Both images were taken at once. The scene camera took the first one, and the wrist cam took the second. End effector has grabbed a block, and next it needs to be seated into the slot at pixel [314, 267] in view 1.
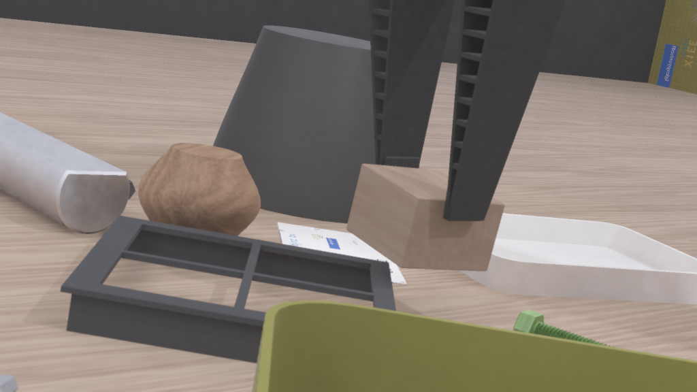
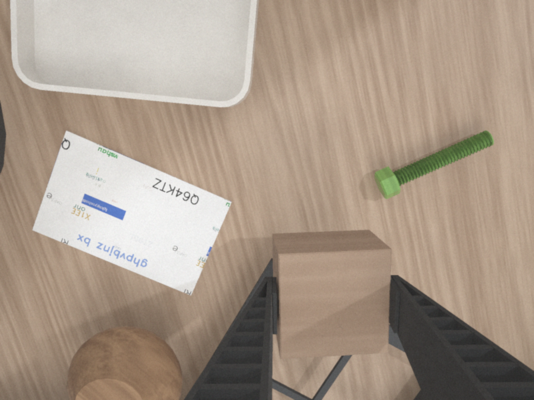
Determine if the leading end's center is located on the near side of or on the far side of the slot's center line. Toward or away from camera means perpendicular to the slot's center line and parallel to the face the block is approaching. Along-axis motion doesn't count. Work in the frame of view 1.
far side
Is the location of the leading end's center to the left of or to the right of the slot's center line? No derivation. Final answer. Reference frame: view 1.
right
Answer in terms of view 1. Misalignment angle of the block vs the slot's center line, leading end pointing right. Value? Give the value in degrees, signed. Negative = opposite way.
-3
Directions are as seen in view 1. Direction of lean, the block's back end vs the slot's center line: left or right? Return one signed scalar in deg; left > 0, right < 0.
-3
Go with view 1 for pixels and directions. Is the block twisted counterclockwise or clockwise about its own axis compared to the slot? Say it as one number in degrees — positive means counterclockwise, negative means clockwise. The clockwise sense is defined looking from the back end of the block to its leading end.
+31
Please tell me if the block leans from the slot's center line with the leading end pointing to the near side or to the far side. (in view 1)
far side
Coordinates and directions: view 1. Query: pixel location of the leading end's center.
[415, 250]
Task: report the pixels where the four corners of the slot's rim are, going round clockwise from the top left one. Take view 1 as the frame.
[260, 244], [371, 263], [373, 293], [253, 272]
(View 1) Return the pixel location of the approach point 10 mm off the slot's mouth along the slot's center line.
[319, 243]
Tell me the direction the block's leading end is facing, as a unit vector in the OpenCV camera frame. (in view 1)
[-0.23, 0.94, 0.24]
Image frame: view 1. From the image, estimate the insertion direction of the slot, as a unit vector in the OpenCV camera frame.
[-0.18, 0.97, 0.18]
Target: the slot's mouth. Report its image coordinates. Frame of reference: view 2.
[296, 344]
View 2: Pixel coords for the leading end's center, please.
[320, 277]
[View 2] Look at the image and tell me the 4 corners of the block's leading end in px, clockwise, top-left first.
[273, 234], [367, 230], [365, 318], [275, 323]
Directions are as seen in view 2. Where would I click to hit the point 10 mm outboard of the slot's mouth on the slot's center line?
[297, 356]
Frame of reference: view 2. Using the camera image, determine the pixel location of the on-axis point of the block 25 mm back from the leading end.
[333, 301]
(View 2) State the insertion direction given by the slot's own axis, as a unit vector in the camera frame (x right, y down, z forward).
[0.01, -0.21, 0.98]
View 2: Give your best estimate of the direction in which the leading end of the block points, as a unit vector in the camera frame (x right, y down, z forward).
[-0.07, -0.19, 0.98]
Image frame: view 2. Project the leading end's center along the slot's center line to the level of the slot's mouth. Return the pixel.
[318, 268]
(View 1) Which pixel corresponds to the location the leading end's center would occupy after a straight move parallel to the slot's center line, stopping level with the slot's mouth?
[410, 277]
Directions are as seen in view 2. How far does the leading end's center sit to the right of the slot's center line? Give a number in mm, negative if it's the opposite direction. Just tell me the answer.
+17
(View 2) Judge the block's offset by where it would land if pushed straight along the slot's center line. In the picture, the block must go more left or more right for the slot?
More left
